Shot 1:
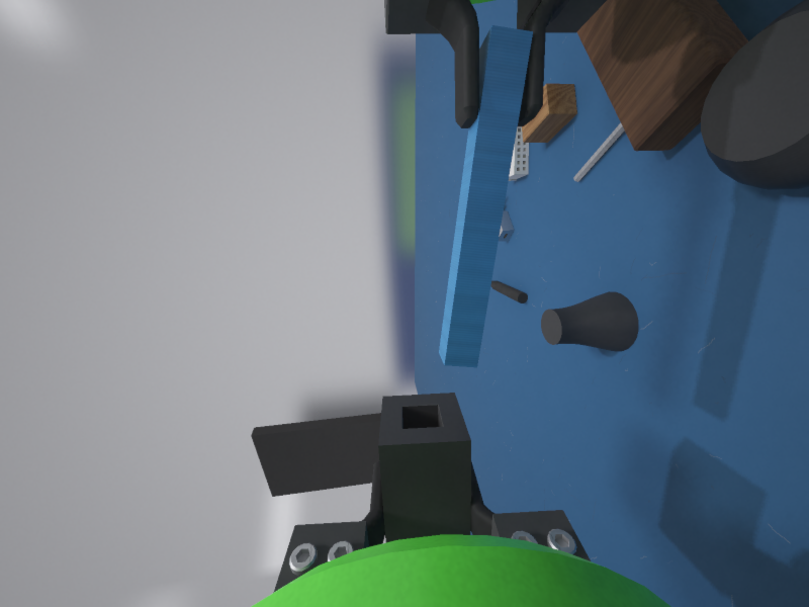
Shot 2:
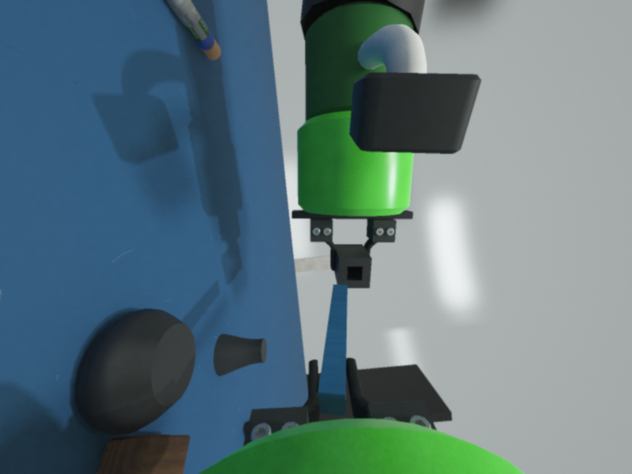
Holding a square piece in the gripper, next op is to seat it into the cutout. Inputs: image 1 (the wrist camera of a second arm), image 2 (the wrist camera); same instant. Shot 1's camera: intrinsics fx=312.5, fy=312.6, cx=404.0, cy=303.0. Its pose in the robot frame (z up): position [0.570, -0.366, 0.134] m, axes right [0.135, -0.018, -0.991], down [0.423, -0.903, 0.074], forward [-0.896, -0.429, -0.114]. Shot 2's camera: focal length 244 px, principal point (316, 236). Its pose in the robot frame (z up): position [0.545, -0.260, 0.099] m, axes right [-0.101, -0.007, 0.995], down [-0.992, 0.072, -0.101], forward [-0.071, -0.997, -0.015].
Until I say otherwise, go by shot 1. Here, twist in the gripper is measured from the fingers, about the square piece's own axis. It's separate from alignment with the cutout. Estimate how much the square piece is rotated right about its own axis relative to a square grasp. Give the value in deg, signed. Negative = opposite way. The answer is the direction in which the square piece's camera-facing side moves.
-1
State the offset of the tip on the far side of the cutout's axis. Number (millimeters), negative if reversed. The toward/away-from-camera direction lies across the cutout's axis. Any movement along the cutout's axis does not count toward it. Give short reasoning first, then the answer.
Shot 1: tip at (457, 359), cutout at (421, 415)
Shot 2: tip at (340, 291), cutout at (354, 273)
Let g be the gap along the axis, d the offset away from shot 1's camera, and s the offset to the right in shot 1
s ≈ 10.7 mm
In shot 1 it looks 15.4 mm out along the axis: 0.83 g + 0.55 d - 0.04 s = 15.4
In shot 2 it looks -13.1 mm across the axis (right is positive): -0.5 d - 0.87 s = -13.1
Solving: g = 14.0 mm, d = 7.6 mm
Final answer: 7.6
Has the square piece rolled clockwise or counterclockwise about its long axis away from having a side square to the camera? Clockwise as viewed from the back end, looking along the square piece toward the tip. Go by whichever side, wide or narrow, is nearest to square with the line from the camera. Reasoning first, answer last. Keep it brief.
Across its tip, its midline runs from (441, 358) to (472, 360)
Square to the camera, that would run from (441, 356) to (473, 362)
So it's rolled about 16° counterclockwise
Final answer: counterclockwise
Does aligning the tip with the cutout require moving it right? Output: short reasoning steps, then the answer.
Tip at (457, 359), cutout at (421, 415)
Gap along the axis ≈ 13.9 mm
Pushed straight in, it lands at (457, 401)
Its miss has a component of 36.3 px right
Scale that way ≈ 3.38 px/mm
Offset = 36.3 / 3.38 = 10.7 mm
Final answer: no
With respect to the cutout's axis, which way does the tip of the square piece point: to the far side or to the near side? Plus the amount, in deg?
near side, 2 degrees
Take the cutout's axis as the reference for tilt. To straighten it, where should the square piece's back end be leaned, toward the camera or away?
It should be leaned toward the camera.
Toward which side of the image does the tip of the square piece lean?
Left
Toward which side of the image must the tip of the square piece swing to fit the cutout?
Right
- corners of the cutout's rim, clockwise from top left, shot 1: (402, 406), (437, 404), (442, 426), (402, 428)
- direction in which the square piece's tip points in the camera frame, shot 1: [-0.10, 0.97, 0.23]
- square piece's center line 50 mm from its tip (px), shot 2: (336, 342)
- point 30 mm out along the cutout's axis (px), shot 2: (363, 294)
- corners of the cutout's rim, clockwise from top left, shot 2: (347, 266), (362, 266), (361, 280), (346, 280)
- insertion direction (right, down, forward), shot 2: [-0.02, -0.27, 0.96]
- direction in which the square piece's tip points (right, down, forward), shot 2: [0.13, -0.27, 0.95]
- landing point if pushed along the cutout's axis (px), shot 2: (338, 281)
